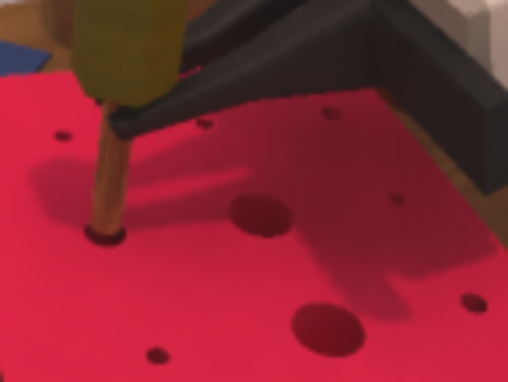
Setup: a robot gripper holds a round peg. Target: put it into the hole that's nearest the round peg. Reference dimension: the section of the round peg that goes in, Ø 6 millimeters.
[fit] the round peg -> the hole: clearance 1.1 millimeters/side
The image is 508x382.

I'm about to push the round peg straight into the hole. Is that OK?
Yes. It's lined up and straight, so slide it straight in.
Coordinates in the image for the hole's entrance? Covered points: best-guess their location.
(105, 233)
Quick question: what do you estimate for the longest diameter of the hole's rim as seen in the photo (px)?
43
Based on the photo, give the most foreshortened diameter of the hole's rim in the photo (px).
27
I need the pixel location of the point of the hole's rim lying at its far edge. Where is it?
(106, 219)
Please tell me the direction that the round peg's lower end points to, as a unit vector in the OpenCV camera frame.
[-0.04, 0.78, 0.62]
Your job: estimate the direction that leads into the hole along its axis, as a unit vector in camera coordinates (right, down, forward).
[-0.04, 0.78, 0.62]
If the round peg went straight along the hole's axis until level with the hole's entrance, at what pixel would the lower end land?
(104, 233)
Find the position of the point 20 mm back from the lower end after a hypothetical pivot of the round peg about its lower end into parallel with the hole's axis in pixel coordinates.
(116, 138)
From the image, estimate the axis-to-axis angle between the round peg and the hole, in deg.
0
